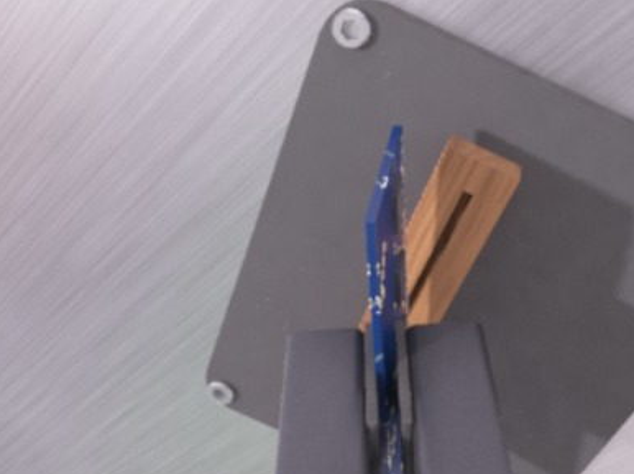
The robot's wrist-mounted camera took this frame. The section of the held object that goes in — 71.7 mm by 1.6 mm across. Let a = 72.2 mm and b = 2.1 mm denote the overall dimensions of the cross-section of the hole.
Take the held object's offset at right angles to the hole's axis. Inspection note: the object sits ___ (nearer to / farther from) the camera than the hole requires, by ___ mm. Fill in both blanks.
Nearer to, 13 mm

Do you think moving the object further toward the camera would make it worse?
Yes

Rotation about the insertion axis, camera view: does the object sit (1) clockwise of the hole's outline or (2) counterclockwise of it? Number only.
2

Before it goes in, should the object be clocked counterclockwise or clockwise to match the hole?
clockwise

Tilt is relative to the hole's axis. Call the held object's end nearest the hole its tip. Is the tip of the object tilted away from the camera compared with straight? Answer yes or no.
no

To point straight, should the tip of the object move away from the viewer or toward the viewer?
away

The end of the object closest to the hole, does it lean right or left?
It leans left.

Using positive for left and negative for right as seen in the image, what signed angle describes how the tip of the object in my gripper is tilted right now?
4°
